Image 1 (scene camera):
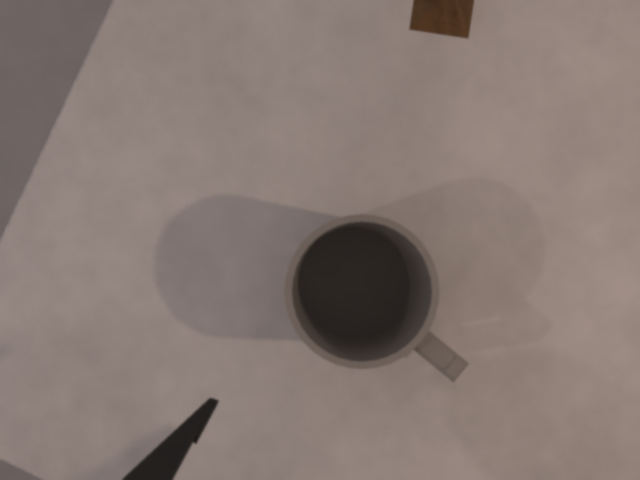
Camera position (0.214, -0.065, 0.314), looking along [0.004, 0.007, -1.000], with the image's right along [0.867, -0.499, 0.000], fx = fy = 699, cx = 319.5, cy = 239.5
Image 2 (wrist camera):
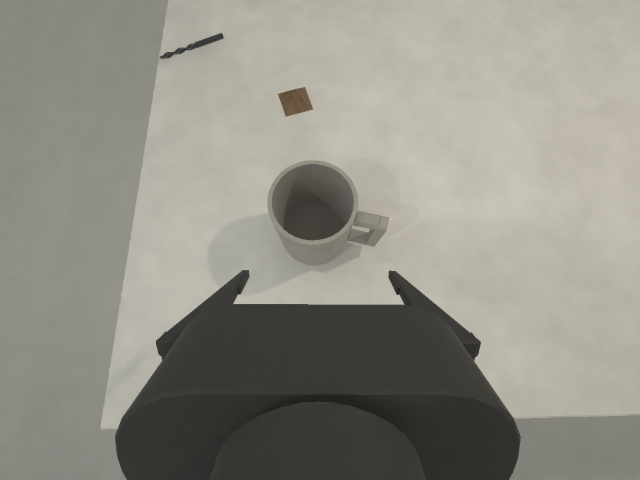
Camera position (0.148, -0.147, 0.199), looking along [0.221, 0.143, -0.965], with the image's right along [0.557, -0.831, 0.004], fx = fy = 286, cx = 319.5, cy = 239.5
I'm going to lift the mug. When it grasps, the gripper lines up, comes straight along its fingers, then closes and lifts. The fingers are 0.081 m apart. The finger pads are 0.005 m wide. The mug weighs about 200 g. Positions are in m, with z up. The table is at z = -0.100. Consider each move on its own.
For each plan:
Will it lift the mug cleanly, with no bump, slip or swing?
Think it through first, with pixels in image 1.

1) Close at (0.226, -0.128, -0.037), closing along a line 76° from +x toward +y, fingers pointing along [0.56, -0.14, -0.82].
Open fingertips: (381, 264) and (426, 420)
Their height above the table: 0.063 m
Way in: clear.
The fingers overlap it by 0.032 m from their tips.
Width at the pads: 0.006 m
Once gripped, the pads press on it about 5° from head-on.
Weight: about 200 g
Center of mass: (365, 292)
The pads can hold that.
Answer: Yes.

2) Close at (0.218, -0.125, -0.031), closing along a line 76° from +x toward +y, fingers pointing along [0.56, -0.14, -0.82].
Open fingertips: (366, 268) and (412, 426)
Their height above the table: 0.069 m
Way in: clear.
The fingers overlap it by 0.025 m from their tips.
Width at the pads: 0.003 m
Once gripped, the pads press on it head-on.
Weight: about 200 g
Center of mass: (365, 292)
The pads can hold that.
Answer: Yes.

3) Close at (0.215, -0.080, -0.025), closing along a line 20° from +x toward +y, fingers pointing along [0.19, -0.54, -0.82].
Open fingertips: (283, 335) and (391, 207)
Their height above the table: 0.075 m
Way in: clear.
The fingers overlap it by 0.019 m from their tips.
Width at the pads: 0.065 m
Once gripped, the pads press on it about 20° from head-on.
Weight: about 200 g
Center of mass: (365, 292)
The pads can hold that.
Answer: Yes.
